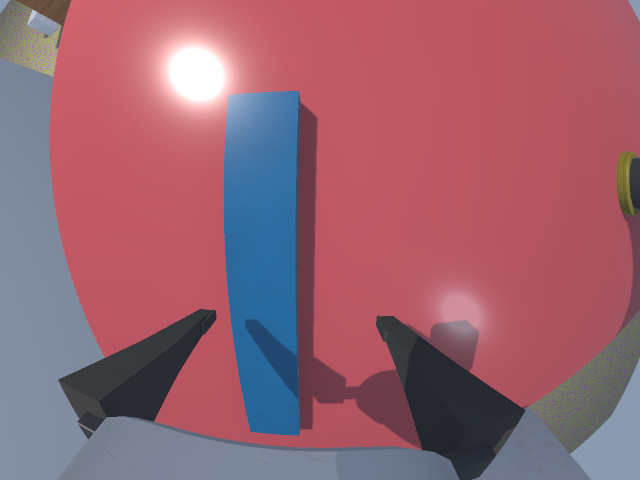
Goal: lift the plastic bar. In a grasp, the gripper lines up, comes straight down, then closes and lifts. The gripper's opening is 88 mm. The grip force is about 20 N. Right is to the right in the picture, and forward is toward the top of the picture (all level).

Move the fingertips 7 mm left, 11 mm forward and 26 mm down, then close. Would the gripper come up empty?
Yes

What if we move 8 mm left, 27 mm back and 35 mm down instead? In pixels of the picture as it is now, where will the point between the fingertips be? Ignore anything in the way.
[288, 330]

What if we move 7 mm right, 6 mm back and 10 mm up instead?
[307, 339]
